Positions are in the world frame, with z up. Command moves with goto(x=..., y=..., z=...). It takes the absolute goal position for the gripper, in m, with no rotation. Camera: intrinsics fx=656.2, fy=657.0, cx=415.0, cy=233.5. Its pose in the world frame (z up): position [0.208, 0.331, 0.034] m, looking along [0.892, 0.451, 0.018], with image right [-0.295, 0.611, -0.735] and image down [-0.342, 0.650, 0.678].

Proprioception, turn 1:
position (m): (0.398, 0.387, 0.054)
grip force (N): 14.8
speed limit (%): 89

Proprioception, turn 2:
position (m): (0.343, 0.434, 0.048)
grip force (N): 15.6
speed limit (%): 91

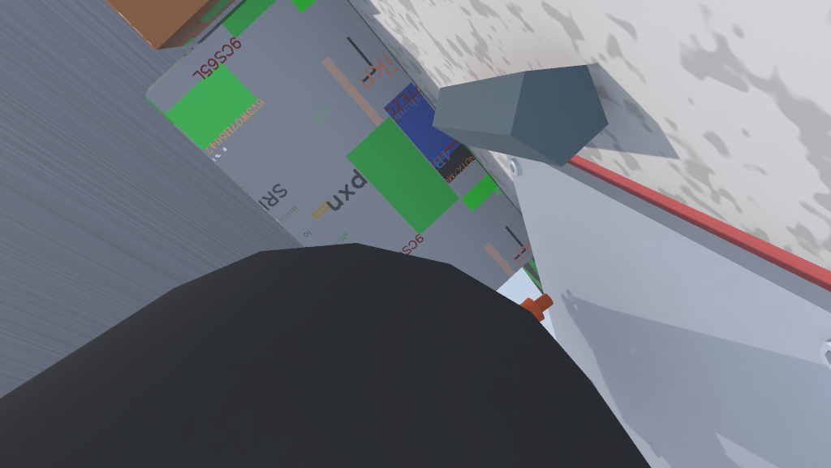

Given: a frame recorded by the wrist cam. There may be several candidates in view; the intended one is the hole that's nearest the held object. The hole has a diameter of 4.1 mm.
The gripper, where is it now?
(0.343, 0.434, 0.048)
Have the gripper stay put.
goto(x=0.343, y=0.434, z=0.048)
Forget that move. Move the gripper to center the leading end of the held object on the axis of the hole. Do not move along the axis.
goto(x=0.337, y=0.432, z=0.047)
